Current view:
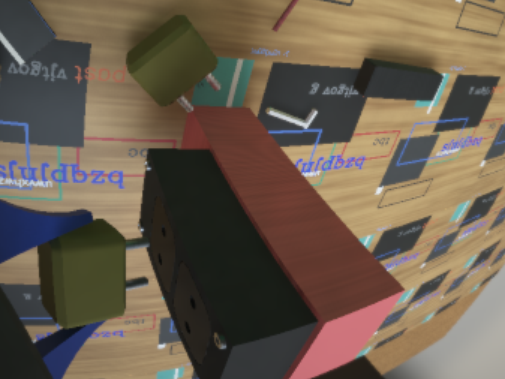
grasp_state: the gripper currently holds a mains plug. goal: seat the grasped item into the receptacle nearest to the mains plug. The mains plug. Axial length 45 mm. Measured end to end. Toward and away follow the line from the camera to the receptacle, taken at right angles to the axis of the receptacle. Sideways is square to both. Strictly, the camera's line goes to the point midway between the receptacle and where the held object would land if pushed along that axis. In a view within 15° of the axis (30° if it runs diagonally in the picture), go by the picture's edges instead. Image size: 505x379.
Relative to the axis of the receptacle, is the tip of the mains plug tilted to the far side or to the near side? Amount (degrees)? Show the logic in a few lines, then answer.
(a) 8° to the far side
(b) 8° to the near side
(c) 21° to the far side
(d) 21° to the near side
If it were straight, the mains plug would be seen about 79° from end-on
It's seen about 58° from end-on
Its rear end leans 79 - 58 = 21° to the near side, so its tip points to the far side
So: c

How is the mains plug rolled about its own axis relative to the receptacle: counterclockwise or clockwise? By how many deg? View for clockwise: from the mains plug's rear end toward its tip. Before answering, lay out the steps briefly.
Across its tip, its midline runs from (146, 284) to (147, 237)
Matched to the receptacle, that would run from (140, 278) to (154, 243)
So it's rolled about 23° counterclockwise
So: Counterclockwise, 23°

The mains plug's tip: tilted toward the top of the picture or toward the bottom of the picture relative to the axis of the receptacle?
Up

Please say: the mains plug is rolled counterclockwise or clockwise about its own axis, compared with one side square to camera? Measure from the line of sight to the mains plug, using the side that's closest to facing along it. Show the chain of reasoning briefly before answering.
Across its tip, its midline runs from (146, 284) to (147, 237)
Square to the camera, that would run from (155, 288) to (139, 235)
So it's rolled about 32° clockwise
So: Clockwise
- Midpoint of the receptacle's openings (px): (161, 245)
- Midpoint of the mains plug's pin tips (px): (146, 261)
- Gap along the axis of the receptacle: 8.3 mm
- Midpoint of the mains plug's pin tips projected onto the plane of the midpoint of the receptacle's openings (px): (165, 260)
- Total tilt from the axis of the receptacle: 22°
